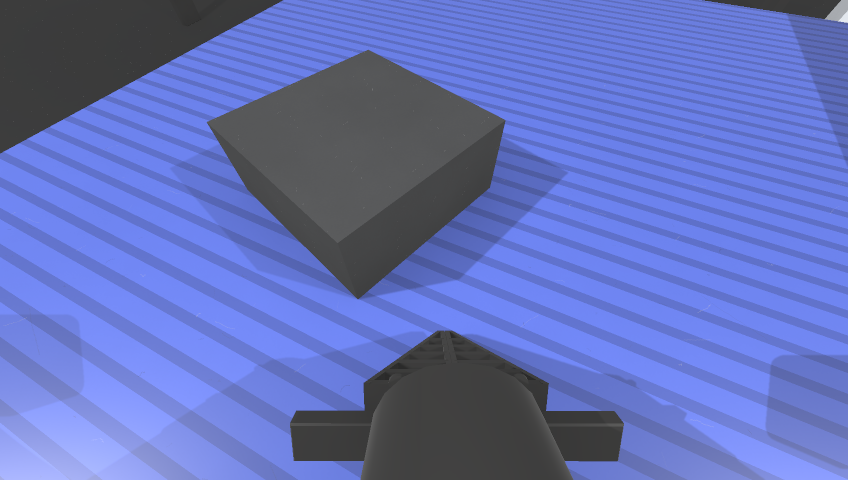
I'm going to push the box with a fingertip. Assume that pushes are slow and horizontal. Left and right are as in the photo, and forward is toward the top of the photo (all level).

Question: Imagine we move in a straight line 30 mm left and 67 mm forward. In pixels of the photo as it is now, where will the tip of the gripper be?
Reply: (387, 226)

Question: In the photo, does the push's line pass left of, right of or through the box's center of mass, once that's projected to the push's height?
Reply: Through it

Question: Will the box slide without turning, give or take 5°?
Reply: Yes

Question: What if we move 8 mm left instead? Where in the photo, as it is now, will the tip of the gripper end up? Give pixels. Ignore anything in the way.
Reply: (427, 341)

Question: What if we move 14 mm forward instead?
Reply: (443, 312)
